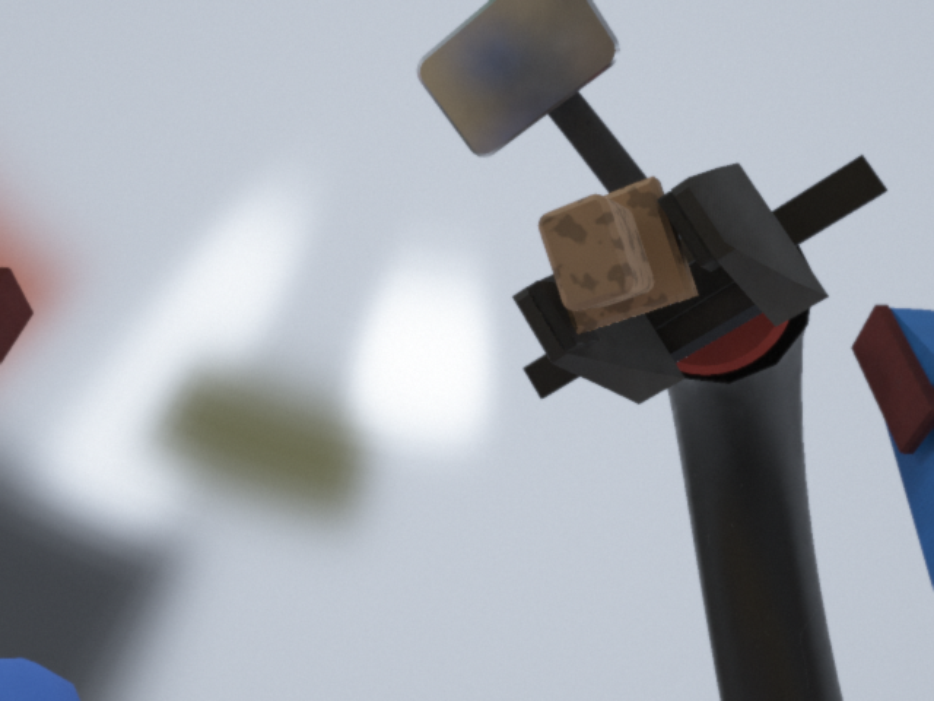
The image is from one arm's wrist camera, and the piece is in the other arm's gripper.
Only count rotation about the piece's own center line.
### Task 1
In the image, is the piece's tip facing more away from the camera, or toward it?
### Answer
toward
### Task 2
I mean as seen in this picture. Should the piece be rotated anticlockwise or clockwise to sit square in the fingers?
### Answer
anticlockwise
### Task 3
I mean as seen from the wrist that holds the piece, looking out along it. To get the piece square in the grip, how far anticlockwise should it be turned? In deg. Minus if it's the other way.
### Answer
-14
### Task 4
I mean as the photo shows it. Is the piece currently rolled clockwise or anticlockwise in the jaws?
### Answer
clockwise
